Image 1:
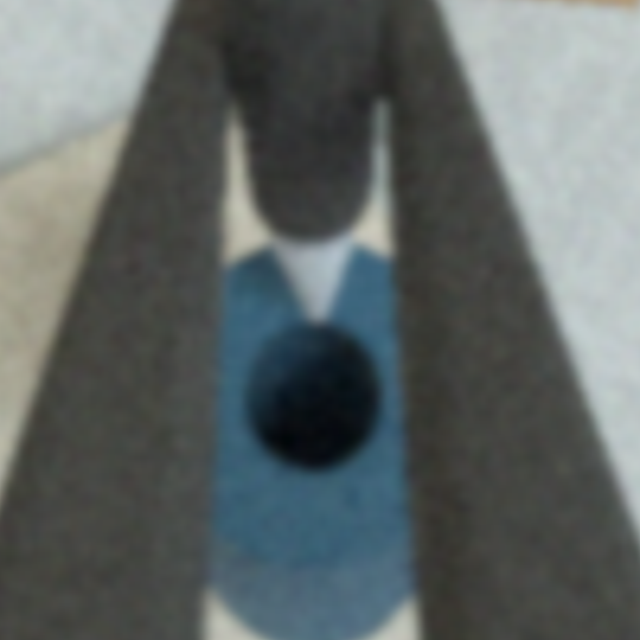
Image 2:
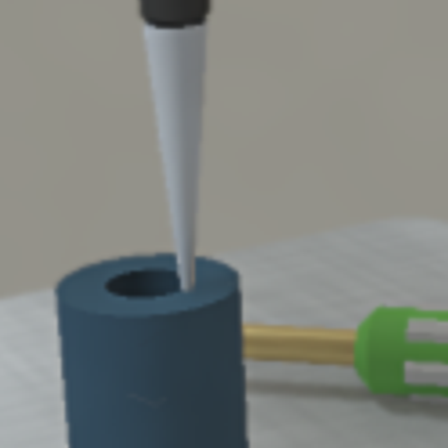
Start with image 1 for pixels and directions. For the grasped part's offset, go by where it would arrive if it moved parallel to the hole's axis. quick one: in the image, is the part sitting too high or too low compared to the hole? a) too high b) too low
a
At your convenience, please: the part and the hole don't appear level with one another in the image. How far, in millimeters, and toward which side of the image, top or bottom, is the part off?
Toward the top, 5.9 mm
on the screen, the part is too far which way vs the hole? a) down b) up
b
